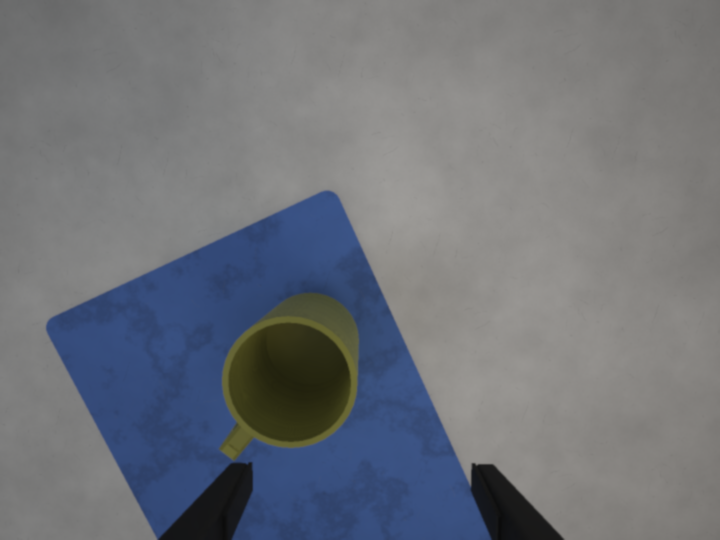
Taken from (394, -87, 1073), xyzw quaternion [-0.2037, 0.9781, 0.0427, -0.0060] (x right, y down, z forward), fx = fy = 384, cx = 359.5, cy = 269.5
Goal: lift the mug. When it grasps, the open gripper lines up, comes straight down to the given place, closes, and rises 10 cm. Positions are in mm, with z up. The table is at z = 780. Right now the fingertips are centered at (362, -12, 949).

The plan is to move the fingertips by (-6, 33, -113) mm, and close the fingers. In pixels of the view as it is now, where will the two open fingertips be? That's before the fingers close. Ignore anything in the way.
(291, 413) and (407, 414)

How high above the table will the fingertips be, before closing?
55 mm

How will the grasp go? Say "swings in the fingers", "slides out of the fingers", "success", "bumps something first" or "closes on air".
bumps something first

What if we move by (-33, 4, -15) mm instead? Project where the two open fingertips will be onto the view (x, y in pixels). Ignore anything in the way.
(339, 493) and (532, 494)

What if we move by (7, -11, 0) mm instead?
(246, 440) and (466, 440)

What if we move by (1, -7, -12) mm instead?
(266, 437) and (467, 437)

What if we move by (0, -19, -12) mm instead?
(282, 409) and (483, 410)

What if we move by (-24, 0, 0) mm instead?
(317, 502) and (533, 503)

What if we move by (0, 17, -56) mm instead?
(272, 434) and (423, 435)

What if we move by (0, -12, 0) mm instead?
(266, 444) and (486, 445)
